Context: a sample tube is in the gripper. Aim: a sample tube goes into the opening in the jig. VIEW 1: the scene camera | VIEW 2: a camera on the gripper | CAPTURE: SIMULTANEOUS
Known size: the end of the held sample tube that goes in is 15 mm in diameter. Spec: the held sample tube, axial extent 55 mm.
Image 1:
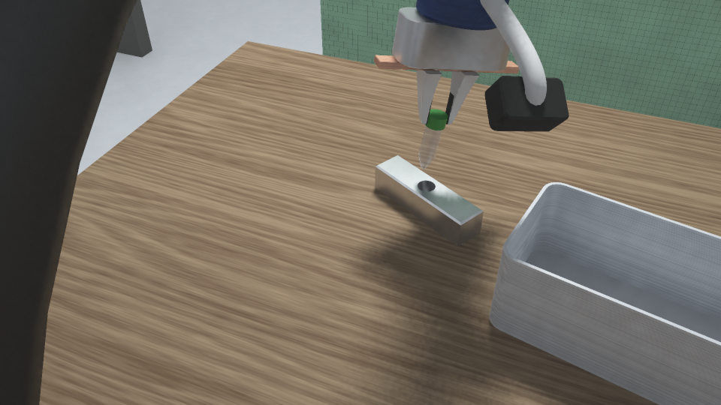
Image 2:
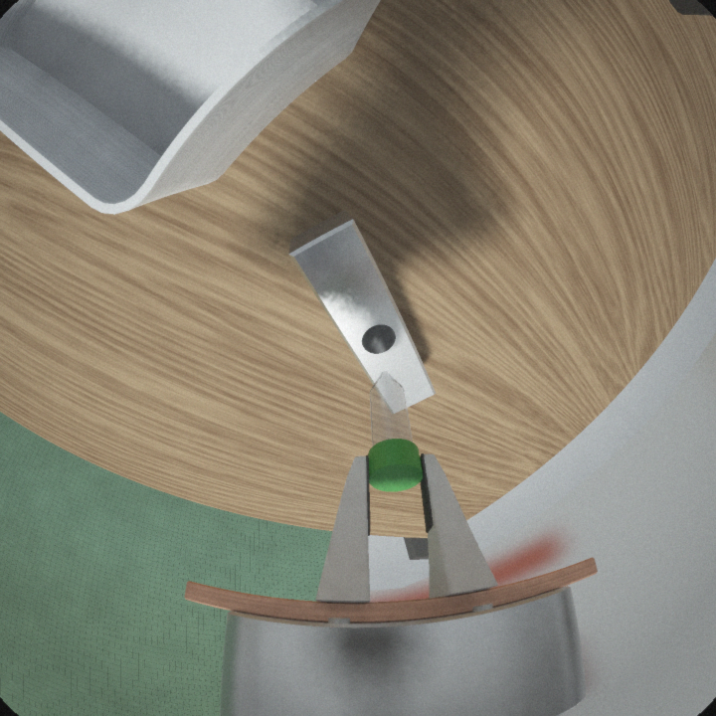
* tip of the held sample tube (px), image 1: (423, 167)
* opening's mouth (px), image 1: (426, 186)
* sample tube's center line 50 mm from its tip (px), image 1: (436, 120)
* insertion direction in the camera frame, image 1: [0.01, 0.77, 0.64]
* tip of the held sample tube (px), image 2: (384, 374)
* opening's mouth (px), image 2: (378, 339)
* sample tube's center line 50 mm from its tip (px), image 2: (394, 465)
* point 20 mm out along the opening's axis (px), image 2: (389, 365)
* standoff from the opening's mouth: 13 mm
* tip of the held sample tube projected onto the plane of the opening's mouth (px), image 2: (378, 357)
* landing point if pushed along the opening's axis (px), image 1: (422, 179)

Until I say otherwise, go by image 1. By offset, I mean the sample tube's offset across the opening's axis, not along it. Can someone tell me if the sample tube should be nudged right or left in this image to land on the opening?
It should be nudged right.

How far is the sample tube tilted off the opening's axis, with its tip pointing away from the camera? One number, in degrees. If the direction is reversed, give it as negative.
-3

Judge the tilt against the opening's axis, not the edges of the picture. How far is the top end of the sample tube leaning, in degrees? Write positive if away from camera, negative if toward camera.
+3°

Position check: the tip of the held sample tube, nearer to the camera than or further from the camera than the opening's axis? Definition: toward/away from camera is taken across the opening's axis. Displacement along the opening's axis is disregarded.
further

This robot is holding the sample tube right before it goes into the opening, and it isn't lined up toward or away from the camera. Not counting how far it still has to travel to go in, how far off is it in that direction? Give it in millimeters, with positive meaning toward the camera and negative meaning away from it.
-10 mm
